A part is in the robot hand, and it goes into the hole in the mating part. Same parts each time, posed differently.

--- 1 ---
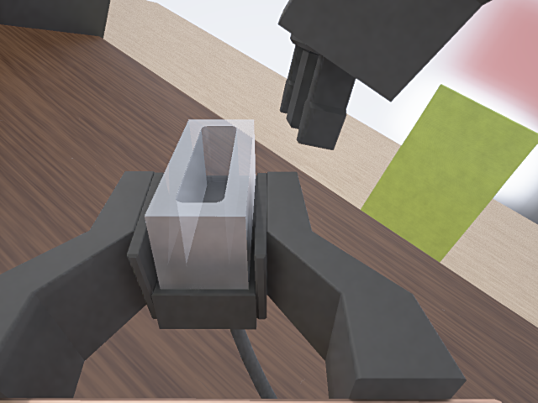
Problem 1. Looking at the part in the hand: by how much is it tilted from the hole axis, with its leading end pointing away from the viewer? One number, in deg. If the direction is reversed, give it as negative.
-9
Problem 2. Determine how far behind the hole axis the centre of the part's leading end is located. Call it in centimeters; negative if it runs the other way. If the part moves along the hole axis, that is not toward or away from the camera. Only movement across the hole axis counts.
0.92
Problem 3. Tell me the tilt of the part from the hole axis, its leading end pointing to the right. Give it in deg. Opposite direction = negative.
-13
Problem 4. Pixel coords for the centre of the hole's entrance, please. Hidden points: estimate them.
[211, 157]
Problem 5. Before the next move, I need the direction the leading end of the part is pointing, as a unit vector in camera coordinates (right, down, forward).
[-0.23, 0.89, 0.40]

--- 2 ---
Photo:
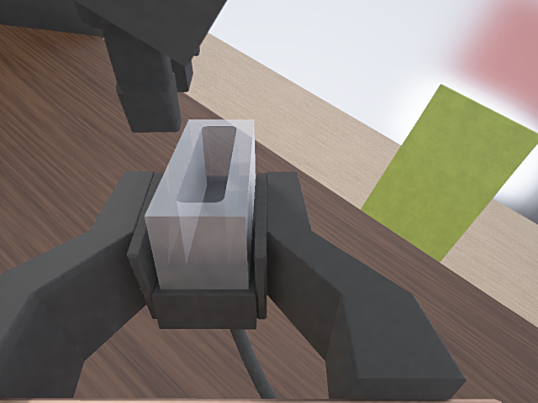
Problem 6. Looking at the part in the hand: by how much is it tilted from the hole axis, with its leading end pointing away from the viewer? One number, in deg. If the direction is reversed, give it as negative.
11
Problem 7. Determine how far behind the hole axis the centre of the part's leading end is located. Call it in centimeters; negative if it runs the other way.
-0.37
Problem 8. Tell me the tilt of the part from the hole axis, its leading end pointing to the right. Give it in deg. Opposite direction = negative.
2
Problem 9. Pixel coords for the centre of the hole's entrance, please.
[211, 157]
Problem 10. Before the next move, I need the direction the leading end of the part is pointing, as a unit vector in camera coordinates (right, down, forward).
[0.00, 0.71, 0.70]

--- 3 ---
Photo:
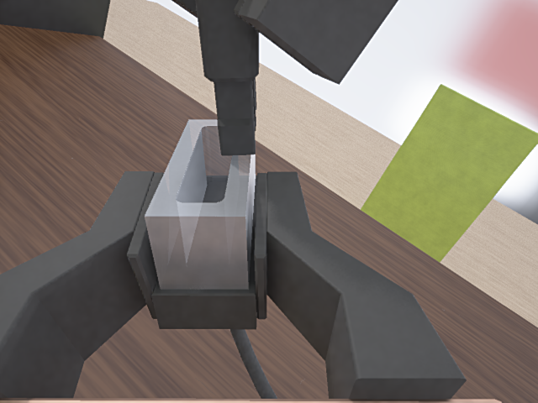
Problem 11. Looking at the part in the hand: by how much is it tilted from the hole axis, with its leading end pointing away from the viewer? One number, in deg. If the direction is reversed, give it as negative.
0
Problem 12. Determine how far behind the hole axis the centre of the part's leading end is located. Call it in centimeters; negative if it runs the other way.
1.50
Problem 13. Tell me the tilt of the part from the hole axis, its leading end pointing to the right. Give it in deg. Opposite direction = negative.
1
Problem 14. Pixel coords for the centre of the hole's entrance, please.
[211, 157]
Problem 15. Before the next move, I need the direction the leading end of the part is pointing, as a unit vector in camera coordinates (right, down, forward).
[0.03, 0.83, 0.55]

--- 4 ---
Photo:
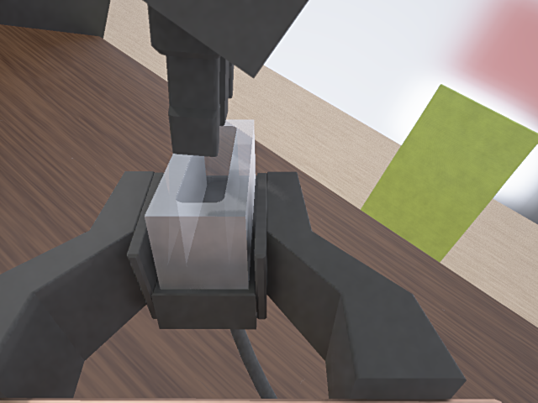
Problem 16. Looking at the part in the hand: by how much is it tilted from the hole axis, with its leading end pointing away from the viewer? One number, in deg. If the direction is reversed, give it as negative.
2
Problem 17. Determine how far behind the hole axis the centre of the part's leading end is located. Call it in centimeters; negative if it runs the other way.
-0.23
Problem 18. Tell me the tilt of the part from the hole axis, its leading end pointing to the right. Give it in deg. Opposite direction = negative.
-4
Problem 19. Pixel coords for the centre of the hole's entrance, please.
[211, 157]
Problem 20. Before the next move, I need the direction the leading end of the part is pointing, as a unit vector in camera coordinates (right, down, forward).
[-0.08, 0.81, 0.58]

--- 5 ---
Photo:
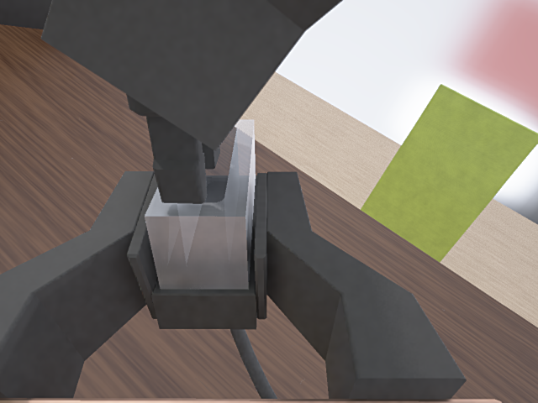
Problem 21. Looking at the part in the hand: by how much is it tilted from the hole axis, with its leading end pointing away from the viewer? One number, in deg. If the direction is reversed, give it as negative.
0
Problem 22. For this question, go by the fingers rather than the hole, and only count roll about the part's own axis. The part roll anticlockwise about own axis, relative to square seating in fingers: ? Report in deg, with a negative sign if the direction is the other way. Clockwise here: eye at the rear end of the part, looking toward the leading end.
0
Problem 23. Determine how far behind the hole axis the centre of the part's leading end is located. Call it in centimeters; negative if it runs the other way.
-0.50
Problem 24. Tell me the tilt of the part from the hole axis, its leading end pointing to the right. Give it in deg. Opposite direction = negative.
0
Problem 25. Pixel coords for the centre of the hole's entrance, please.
[211, 157]
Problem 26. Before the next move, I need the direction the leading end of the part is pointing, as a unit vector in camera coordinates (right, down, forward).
[0.00, 0.83, 0.55]

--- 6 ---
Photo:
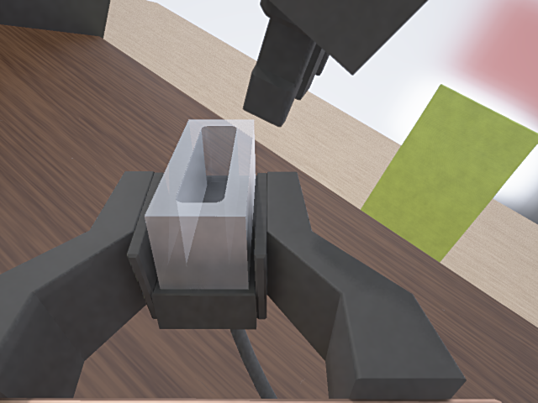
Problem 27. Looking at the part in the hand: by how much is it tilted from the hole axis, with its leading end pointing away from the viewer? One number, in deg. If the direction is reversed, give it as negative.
11
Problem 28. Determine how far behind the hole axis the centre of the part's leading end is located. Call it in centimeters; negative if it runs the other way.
0.15
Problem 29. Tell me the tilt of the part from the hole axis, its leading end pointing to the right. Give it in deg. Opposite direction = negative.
-17
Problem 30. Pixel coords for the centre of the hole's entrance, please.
[211, 157]
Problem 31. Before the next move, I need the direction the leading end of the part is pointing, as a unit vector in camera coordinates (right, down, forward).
[-0.30, 0.69, 0.66]

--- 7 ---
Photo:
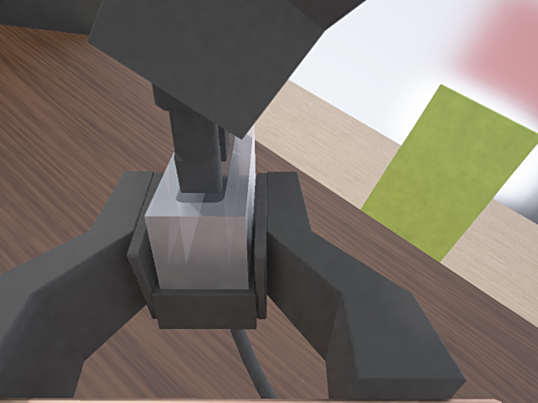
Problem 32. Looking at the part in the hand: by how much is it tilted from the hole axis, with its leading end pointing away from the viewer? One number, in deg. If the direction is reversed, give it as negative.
0
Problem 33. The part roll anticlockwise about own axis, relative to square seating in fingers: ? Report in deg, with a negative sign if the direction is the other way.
0
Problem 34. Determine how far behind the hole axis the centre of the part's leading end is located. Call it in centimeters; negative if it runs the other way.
0.00
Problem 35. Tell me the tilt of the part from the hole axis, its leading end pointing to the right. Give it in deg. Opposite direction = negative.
0
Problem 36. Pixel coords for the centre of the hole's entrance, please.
[211, 157]
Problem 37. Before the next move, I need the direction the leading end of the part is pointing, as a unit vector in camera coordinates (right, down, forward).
[0.00, 0.83, 0.55]

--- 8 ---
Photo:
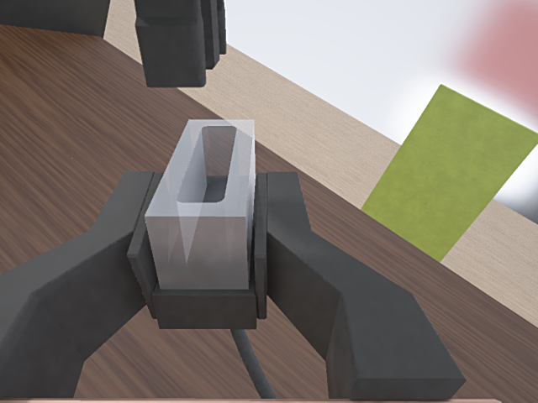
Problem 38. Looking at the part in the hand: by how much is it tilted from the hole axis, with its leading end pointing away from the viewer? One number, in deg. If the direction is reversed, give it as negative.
-4
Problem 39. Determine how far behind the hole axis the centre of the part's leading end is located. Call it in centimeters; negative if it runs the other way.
-1.04
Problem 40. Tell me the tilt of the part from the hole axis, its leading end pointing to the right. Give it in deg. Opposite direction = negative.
-1
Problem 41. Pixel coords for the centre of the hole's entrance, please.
[211, 157]
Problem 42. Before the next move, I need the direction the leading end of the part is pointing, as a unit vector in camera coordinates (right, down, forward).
[0.00, 0.87, 0.49]
